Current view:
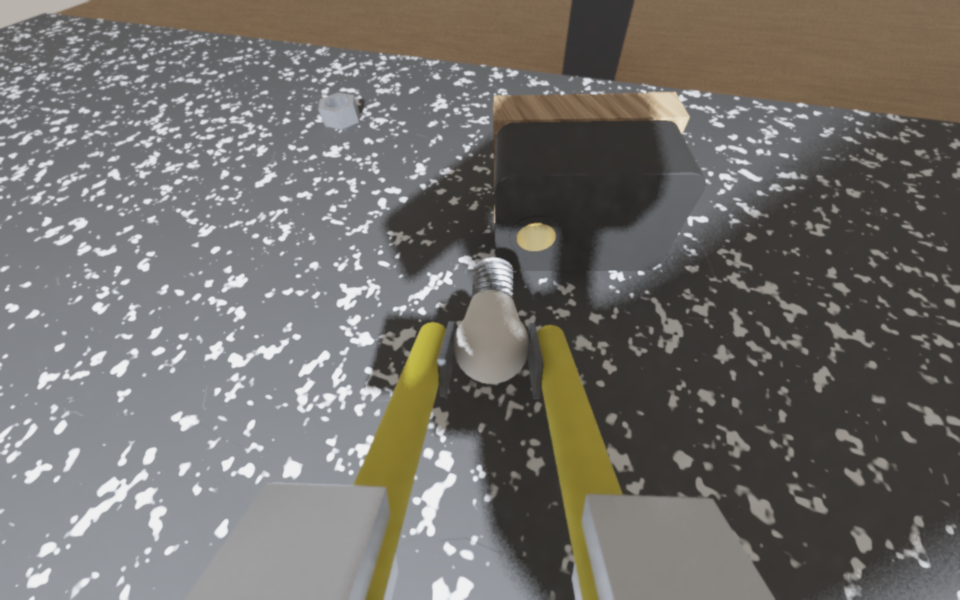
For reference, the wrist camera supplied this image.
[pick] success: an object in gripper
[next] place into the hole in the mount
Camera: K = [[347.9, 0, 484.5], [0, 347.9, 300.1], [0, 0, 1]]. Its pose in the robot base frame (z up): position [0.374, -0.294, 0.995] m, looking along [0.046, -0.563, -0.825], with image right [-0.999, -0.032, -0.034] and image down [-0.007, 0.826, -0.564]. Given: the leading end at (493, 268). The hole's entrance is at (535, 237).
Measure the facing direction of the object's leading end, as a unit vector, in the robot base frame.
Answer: [0.00, -1.00, 0.05]
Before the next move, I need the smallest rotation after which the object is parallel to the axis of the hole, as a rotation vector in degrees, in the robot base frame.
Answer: [3, 0, 0]
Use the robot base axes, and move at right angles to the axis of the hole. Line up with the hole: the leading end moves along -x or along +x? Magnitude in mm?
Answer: -x, 19.2 mm
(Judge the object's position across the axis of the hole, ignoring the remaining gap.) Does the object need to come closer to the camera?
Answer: No.
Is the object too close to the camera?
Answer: Yes.
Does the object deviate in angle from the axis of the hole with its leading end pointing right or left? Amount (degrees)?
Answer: 0°
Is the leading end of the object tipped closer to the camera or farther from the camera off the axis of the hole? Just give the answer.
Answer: closer
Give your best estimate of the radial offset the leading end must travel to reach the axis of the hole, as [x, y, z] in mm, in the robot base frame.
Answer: [-19.2, 0.0, -1.4]
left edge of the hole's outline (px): (516, 238)
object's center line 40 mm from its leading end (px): (491, 357)
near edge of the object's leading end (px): (491, 257)
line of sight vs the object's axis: 53°
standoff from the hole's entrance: 19.5 mm
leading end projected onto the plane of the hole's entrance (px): (493, 235)
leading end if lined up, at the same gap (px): (538, 271)
